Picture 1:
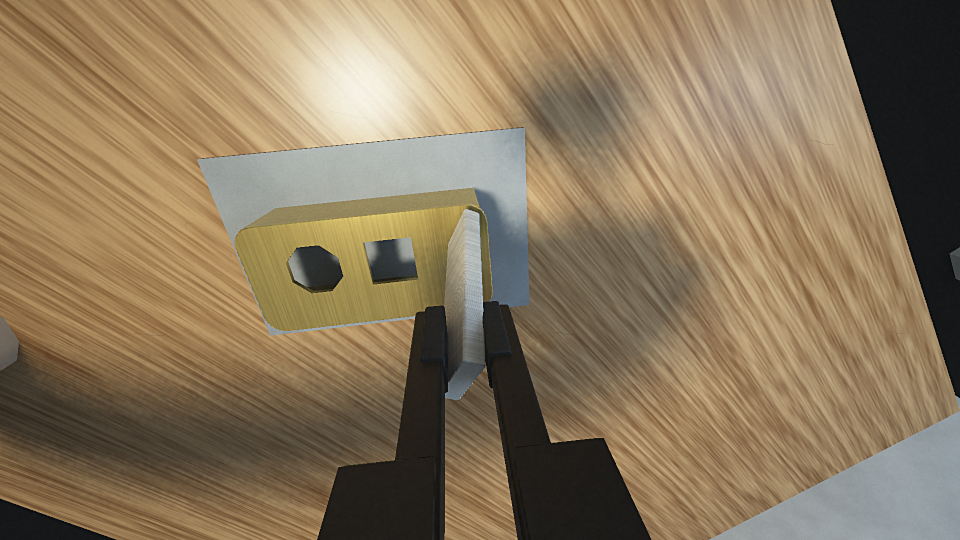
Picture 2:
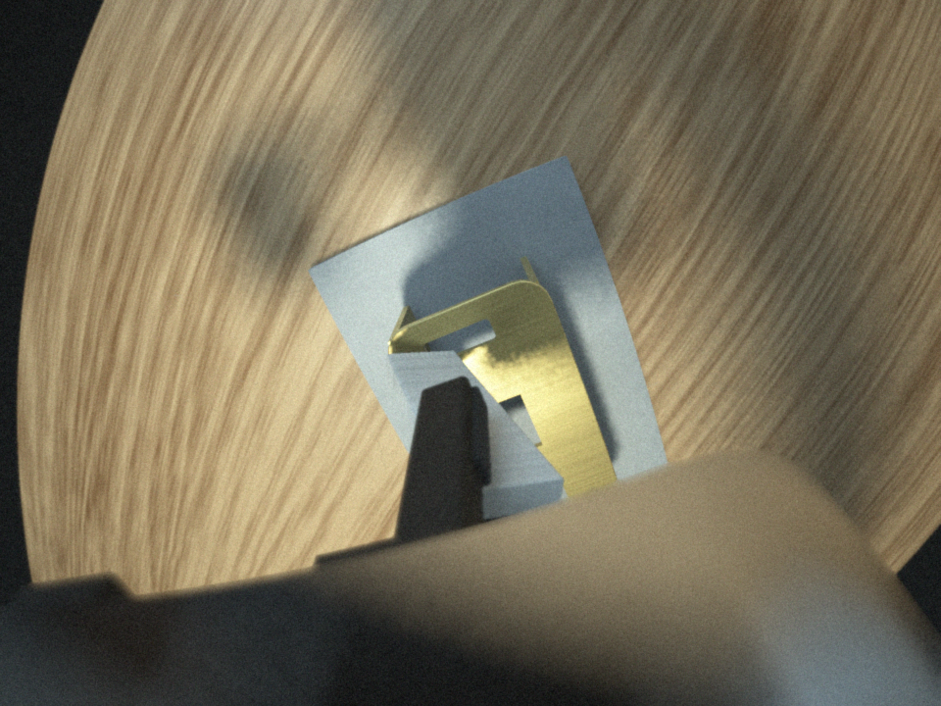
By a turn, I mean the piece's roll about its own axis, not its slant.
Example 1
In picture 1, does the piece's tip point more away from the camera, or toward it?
Away
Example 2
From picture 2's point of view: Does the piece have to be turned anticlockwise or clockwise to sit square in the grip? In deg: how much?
24° anticlockwise
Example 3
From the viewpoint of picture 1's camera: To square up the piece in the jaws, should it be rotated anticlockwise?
Yes
